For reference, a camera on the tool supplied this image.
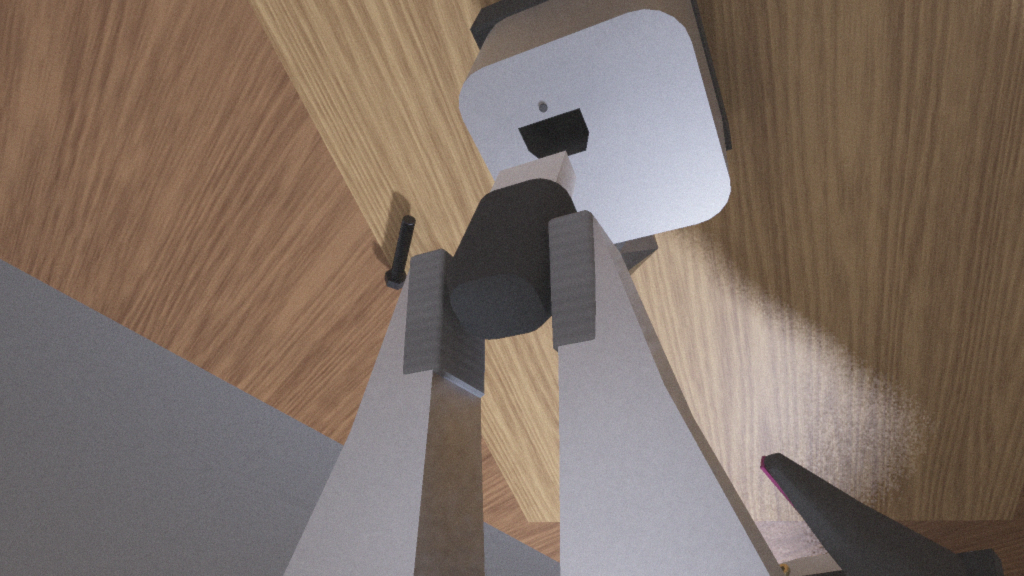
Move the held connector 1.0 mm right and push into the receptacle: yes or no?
No. Tilt the held connector's tail end 3° right and 4° away from the camera, pivoting on its tip. Then make that move, and slide it straight in.
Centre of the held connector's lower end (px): (541, 181)
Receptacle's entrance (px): (556, 138)
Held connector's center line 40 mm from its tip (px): (501, 295)
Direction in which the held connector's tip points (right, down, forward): [0.20, -0.60, 0.77]
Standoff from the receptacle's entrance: 19.1 mm
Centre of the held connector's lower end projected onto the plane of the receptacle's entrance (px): (552, 137)
